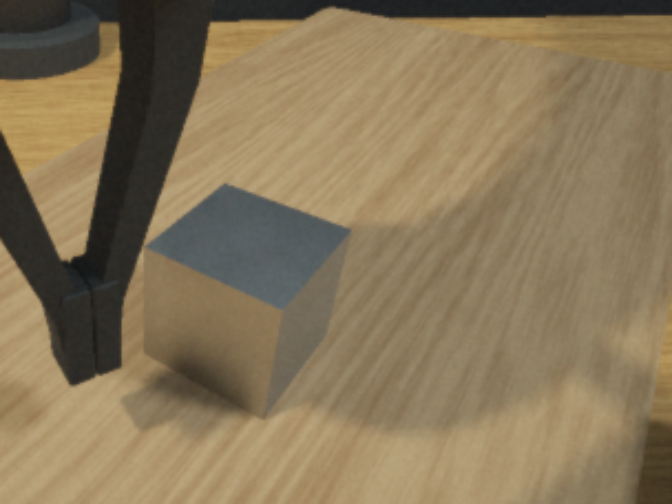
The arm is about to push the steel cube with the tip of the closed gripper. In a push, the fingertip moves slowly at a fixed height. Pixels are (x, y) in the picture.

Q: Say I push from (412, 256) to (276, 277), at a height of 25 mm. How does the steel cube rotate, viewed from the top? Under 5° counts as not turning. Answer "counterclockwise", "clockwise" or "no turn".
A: clockwise
